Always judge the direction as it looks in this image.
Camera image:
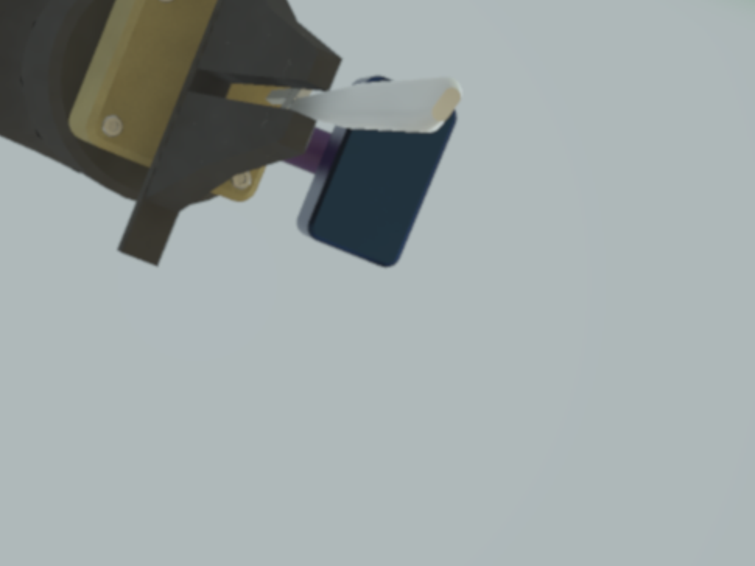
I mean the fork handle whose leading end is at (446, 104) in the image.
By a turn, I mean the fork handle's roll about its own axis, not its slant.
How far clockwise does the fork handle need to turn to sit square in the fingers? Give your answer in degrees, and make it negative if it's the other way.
-15
